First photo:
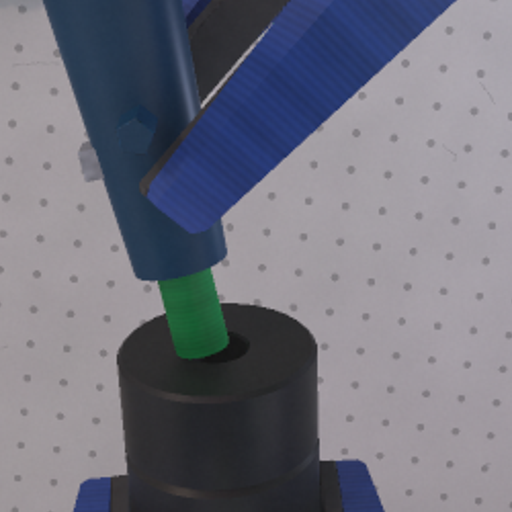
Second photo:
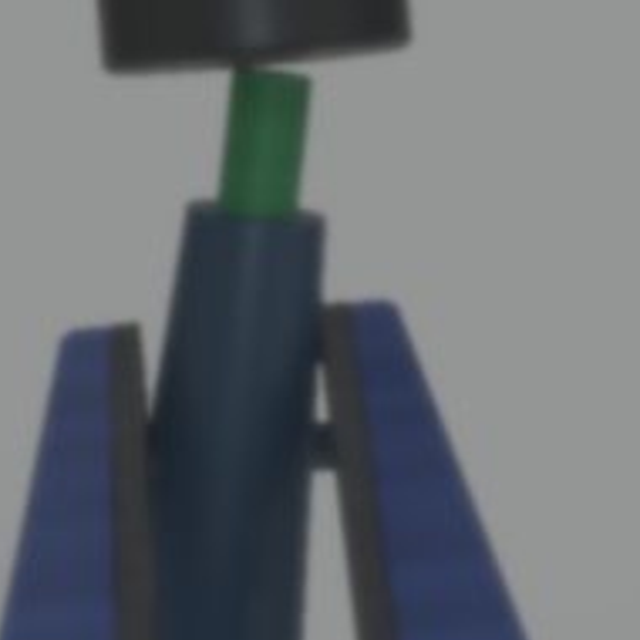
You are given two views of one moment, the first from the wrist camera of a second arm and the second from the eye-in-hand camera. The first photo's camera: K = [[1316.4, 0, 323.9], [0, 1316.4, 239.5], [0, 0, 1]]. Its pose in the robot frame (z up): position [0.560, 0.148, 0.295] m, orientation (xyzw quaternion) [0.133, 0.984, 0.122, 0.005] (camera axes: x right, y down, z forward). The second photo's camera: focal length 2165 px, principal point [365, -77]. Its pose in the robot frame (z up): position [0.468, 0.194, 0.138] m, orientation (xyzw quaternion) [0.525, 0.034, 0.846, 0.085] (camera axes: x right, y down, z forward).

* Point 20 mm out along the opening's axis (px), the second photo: [290, 429]
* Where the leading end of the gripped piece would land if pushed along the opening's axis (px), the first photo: [203, 354]
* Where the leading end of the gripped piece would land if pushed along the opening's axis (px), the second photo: [271, 61]
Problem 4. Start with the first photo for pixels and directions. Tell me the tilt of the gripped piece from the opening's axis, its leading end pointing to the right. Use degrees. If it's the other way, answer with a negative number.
10.2
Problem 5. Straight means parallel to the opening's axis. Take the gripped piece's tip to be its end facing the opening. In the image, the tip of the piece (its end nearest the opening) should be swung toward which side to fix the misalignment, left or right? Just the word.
left
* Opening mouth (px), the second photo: [258, 61]
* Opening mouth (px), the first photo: [217, 346]
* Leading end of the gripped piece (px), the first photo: [203, 348]
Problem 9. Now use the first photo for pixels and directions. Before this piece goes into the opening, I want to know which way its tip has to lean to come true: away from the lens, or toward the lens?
Away from the lens
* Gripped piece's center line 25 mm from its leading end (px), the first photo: [129, 61]
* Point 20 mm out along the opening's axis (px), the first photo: [204, 126]
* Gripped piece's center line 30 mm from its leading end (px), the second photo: [212, 605]
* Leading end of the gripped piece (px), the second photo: [272, 72]
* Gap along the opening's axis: 0.6 mm
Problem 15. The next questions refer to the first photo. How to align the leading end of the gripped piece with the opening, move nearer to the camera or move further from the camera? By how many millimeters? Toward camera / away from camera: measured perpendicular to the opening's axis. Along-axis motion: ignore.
Further, 1.2 mm
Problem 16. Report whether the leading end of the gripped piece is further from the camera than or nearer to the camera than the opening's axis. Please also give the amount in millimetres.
Nearer, 1.2 mm
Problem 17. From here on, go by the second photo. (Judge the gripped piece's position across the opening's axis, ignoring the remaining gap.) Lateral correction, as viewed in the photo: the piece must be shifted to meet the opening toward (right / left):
Left
